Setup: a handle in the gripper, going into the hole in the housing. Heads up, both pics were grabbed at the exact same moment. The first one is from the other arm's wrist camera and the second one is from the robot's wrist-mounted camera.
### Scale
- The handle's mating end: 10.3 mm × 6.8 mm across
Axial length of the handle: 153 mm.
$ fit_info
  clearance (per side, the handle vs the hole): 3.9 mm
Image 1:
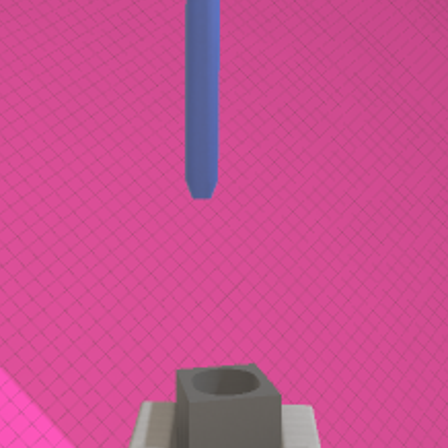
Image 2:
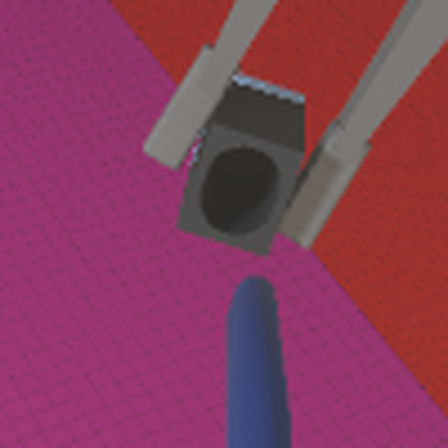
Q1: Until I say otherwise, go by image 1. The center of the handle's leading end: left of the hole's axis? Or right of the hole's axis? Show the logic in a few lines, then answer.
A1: Leading end at [201, 197], hole at [225, 381]
Gap along the axis ≈ 40.0 mm
Pushed straight in, it lands at [200, 377]
Its miss has a component of 24.6 px left
Scale that way ≈ 4.54 px/mm
Offset = 24.6 / 4.54 = 5.4 mm
Final answer: Left
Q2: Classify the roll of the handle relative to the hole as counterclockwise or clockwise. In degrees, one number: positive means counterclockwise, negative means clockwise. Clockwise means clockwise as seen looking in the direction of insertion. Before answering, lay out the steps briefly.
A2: Across its leading end, its midline runs from [191, 197] to [210, 197]
Matched to the hole, that would run from [191, 197] to [210, 197]
So it's rolled about 0°
Final answer: 0
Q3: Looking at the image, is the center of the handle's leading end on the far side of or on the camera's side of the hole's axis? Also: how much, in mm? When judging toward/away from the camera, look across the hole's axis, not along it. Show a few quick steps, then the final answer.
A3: Image 1: leading end at [201, 197], hole at [225, 381]
Image 2: leading end at [251, 298], hole at [240, 191]
Let g be the gap along the axis, d the offset away from image 1's camera, and s the offset to the right in image 1
s ≈ -5.4 mm
In image 1 it looks 38.9 mm out along the axis: 0.95 g + 0.31 d + 0.01 s = 38.9
In image 2 it looks 17.3 mm out along the axis: 0.33 g + 0.87 d - 0.36 s = 17.3
Solving: g = 40.2 mm, d = 2.4 mm
Final answer: 2.4 mm to the far side
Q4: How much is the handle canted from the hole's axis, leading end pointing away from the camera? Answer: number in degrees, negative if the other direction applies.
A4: 7
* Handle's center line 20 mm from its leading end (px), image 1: [201, 106]
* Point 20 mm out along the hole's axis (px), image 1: [225, 289]
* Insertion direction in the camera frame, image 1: [0.00, 1.00, 0.01]
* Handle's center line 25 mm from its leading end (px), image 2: [254, 349]
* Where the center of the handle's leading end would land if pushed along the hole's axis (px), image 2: [257, 215]
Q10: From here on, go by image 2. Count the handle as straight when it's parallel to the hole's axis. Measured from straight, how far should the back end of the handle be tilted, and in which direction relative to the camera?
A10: 7°, away from the camera
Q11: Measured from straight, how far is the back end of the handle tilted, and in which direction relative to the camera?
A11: 7°, toward the camera
